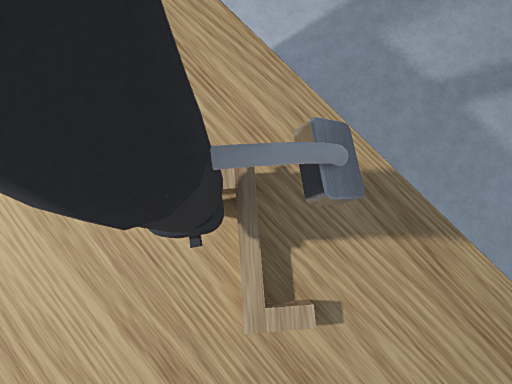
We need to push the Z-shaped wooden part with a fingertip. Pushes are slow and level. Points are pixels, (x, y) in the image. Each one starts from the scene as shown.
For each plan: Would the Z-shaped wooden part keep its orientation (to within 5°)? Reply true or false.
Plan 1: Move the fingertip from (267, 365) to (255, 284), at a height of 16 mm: true
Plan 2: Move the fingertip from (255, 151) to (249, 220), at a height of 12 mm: true
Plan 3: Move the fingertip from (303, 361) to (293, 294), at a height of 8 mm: false
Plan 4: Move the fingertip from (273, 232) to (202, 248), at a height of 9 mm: false
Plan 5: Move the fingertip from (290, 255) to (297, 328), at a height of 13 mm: false
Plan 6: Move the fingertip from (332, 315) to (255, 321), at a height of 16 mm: false
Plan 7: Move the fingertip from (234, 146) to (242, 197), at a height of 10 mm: true
